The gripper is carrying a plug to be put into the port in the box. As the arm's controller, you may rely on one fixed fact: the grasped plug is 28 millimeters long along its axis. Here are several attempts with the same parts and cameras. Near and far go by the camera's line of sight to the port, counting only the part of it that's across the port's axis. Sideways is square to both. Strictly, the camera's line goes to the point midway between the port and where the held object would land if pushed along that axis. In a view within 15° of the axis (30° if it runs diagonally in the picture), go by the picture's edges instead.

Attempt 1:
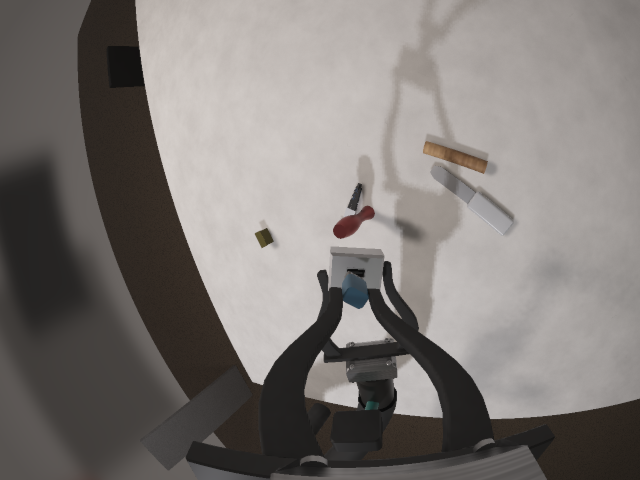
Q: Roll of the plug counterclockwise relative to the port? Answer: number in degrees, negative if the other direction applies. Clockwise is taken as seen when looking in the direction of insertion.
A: -26
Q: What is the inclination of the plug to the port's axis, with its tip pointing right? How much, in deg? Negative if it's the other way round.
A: 2
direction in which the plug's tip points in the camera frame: [0.09, -0.23, 0.97]

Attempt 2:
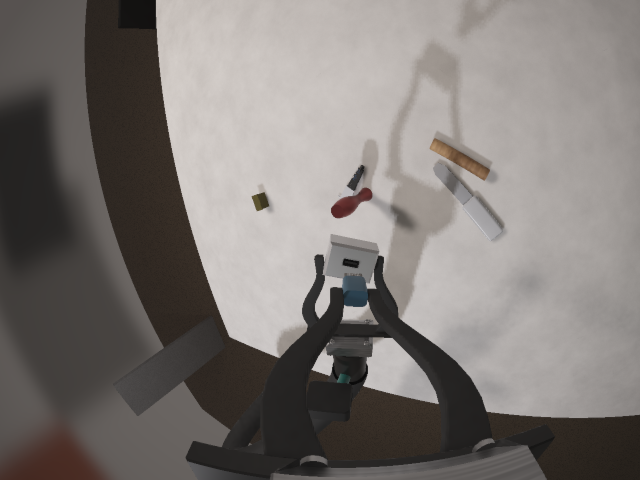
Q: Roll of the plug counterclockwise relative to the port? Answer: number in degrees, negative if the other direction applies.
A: 9
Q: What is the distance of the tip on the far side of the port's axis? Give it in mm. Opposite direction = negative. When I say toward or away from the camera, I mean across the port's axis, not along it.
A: -3
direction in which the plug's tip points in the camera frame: [0.06, -0.27, 0.96]

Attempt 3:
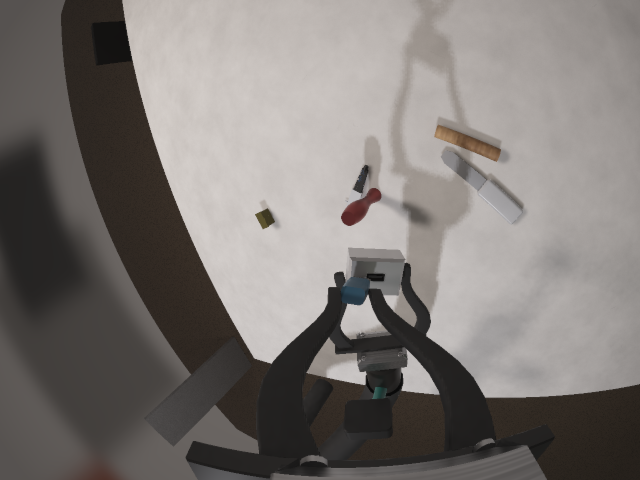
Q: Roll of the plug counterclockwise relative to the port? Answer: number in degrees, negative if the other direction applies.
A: 0
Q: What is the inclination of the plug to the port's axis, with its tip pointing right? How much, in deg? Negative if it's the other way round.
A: 11
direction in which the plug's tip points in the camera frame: [0.30, -0.11, 0.95]

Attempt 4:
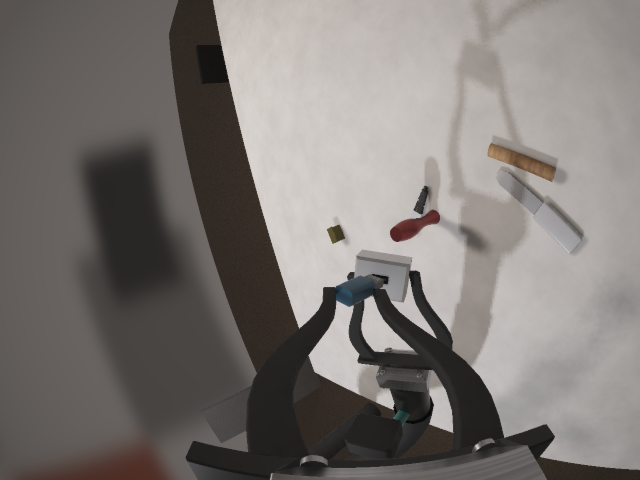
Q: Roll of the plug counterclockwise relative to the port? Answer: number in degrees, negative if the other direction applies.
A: 0
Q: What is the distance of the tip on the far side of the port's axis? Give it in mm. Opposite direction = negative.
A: -2
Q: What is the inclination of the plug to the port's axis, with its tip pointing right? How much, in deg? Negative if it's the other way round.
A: 21
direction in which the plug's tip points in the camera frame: [0.74, -0.18, 0.65]

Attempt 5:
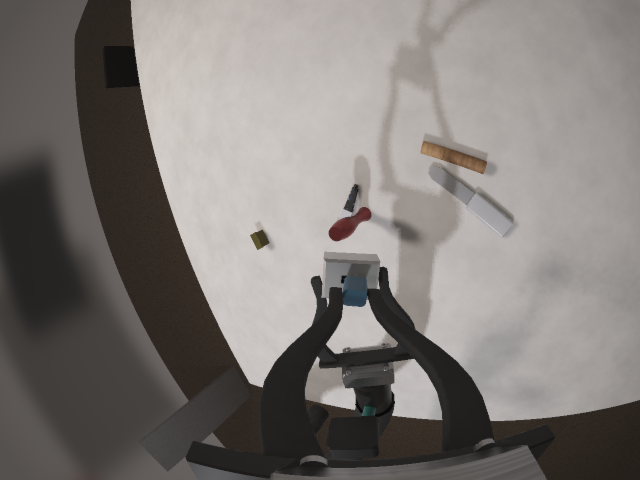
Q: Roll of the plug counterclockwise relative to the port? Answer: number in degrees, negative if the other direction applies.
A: 0
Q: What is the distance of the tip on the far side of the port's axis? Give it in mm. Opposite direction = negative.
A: -1
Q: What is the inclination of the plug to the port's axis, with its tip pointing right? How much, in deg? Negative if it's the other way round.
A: 6
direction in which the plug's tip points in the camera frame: [0.15, -0.24, 0.96]

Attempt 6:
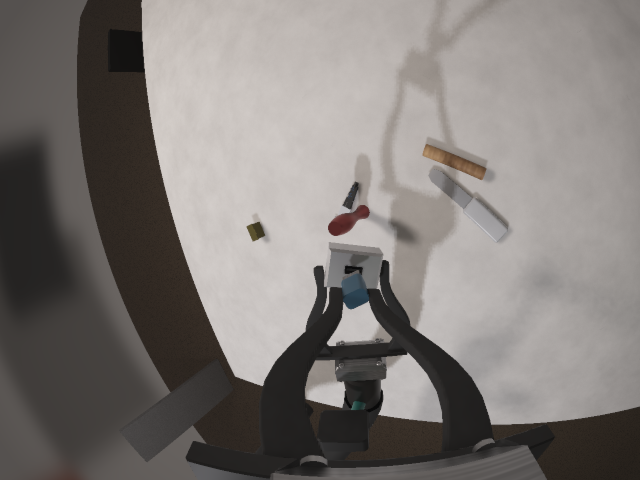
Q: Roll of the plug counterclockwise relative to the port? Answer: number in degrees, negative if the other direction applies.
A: 35
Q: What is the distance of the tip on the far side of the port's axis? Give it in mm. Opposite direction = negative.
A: 1
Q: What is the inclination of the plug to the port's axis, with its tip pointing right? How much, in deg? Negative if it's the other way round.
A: 1
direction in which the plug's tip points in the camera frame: [0.03, -0.27, 0.96]

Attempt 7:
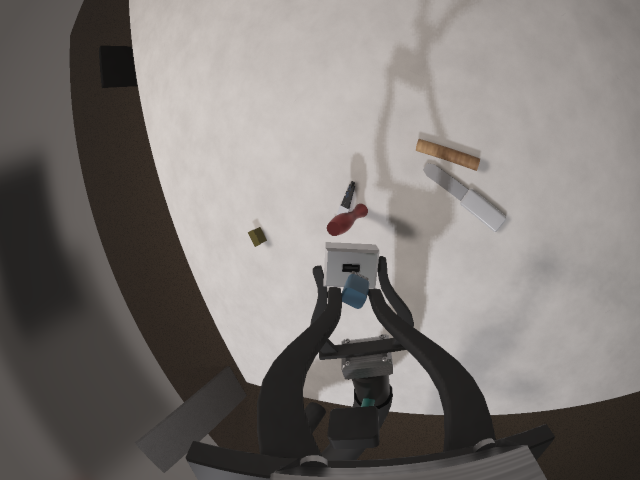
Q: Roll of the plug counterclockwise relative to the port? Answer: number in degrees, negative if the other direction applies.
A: -21
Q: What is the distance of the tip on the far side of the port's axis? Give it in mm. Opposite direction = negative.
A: 3
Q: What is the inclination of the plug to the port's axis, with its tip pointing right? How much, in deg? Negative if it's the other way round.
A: 11
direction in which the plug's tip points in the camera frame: [0.23, -0.24, 0.94]

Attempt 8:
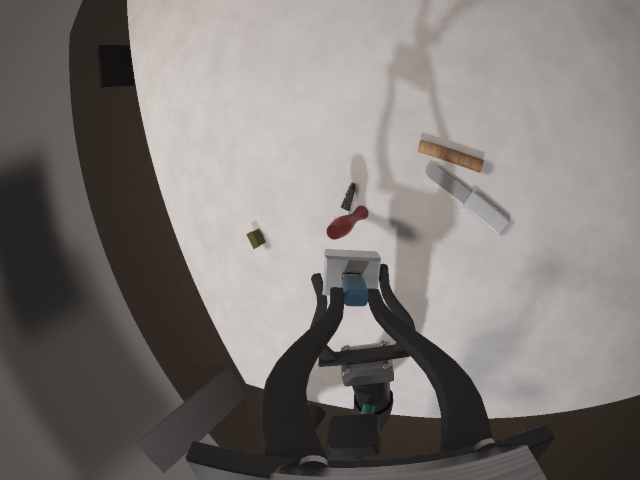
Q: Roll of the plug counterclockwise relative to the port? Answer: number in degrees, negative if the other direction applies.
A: 0
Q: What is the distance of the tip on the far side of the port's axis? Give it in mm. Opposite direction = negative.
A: 0
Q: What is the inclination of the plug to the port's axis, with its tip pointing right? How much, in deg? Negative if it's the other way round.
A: 0
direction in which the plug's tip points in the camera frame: [0.03, -0.24, 0.97]
